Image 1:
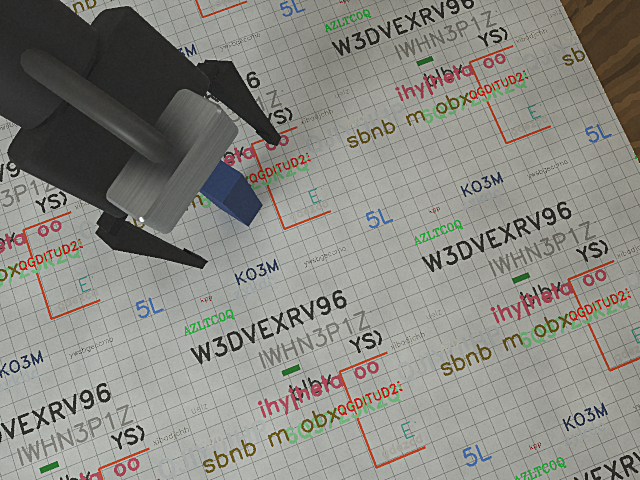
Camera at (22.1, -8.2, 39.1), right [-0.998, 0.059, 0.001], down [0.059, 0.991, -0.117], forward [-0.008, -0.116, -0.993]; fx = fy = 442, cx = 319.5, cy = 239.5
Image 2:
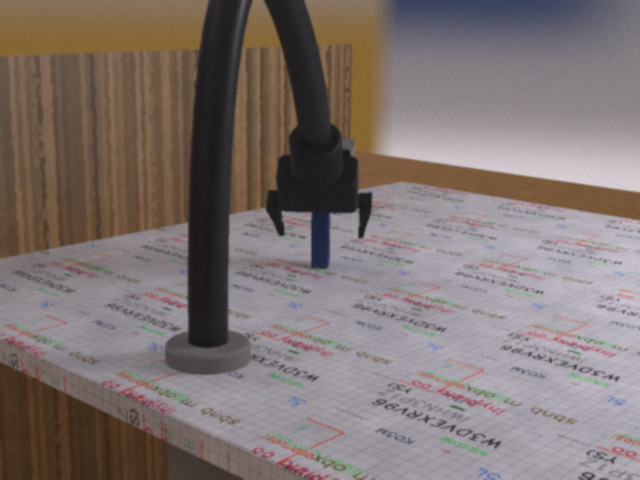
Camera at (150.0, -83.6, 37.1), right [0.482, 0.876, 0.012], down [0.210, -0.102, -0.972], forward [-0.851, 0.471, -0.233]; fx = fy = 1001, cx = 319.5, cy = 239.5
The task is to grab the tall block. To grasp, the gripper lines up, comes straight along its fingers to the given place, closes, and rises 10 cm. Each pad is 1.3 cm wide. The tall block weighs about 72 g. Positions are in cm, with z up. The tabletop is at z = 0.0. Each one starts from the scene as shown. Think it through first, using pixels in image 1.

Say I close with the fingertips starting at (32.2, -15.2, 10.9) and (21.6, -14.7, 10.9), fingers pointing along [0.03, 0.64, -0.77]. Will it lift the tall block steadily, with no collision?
Open fingertips: (156, 193) and (320, 190)
Their height above the table: 10.9 cm
Way in: clear.
The fingers overlap it by 0.2 cm from their tips.
They only catch its edge, so the first finger pushes it aside.
Answer: No.

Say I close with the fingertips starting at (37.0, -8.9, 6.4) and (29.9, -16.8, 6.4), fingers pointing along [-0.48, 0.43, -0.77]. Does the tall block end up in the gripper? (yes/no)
Open fingertips: (115, 294) and (209, 183)
Their height above the table: 6.4 cm
Way in: a finger hits the tall block at (208, 169).
Answer: no

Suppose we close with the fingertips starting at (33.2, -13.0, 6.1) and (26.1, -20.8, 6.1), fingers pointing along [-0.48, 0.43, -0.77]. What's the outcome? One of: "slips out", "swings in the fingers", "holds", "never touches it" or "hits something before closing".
Open fingertips: (168, 237) and (258, 130)
Their height above the table: 6.1 cm
Way in: clear.
The fingers overlap it by 1.6 cm from their tips.
Width at the pads: 2.4 cm
Once gripped, the pads press on it head-on.
Weight: about 72 g
Center of mass: (228, 193)
The pads can hold that.
Answer: holds

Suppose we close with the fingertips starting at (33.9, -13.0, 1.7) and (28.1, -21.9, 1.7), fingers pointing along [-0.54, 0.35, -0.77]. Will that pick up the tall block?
Open fingertips: (177, 243) and (241, 139)
Their height above the table: 1.7 cm
Way in: clear.
Between the pads: nothing. They close 0.7 cm to the side of it.
Answer: No
